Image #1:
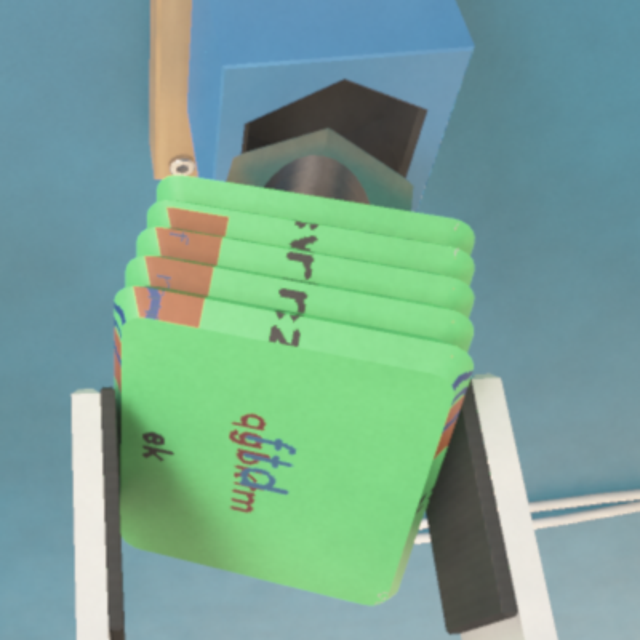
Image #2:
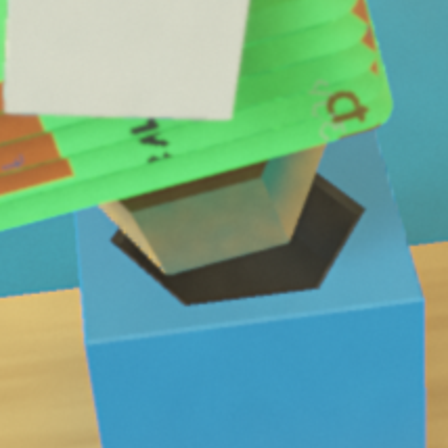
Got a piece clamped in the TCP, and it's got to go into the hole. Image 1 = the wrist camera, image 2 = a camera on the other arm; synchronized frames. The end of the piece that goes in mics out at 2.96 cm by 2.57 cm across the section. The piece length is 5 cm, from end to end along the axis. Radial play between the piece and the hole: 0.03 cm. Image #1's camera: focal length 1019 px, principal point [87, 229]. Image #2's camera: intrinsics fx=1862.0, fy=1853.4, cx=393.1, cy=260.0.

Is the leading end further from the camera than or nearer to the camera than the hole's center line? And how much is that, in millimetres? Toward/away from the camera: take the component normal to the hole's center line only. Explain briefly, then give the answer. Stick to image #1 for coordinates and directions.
Image #1: leading end at [316, 205], hole at [328, 151]
Image #2: leading end at [213, 172], hole at [238, 224]
Let g be the gap along the axis, d the offset away from image #1's camera, and s the offset to the right in image #1
s ≈ -3.8 mm
In image #1 it looks 7.2 mm out along the axis: 0.78 g + 0.63 d + 0.01 s = 7.2
In image #2 it looks -2.5 mm across the axis (right is positive): 0.94 d - 0.35 s = -2.5
Solving: g = 12.6 mm, d = -4.1 mm
Final answer: 4.1 mm nearer

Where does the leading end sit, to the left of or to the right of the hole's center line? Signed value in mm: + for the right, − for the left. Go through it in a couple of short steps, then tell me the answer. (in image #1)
Leading end at [316, 205], hole at [328, 151]
Gap along the axis ≈ 12.6 mm
Pushed straight in, it lands at [300, 142]
Its miss has a component of 24.8 px to the left
Scale that way ≈ 6.49 px/mm
Offset = 24.8 / 6.49 = 3.8 mm
Final answer: -3.8

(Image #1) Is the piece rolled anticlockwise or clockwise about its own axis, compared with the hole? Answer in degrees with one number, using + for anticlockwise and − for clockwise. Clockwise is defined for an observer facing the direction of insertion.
0

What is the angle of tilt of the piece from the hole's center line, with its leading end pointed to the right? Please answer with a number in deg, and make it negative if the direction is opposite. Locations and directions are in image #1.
15

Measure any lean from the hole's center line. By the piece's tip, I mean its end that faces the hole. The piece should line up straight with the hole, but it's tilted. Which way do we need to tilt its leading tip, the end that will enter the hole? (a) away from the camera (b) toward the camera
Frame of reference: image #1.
b
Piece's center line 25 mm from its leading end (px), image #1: [293, 321]
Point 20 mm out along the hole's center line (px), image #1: [356, 253]
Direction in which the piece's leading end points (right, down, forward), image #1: [0.28, -0.63, 0.72]
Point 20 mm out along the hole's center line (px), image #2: [227, 95]
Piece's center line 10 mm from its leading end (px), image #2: [191, 128]
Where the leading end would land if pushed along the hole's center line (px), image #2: [220, 251]

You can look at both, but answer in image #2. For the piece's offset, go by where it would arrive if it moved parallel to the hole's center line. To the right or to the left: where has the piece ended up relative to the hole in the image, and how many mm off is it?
To the left, 2.5 mm

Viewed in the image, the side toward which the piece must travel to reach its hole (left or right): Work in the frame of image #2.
Right

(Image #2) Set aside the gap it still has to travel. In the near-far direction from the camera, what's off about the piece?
It's too near the camera.

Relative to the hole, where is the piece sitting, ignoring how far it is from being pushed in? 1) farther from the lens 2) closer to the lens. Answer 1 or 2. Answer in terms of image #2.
2
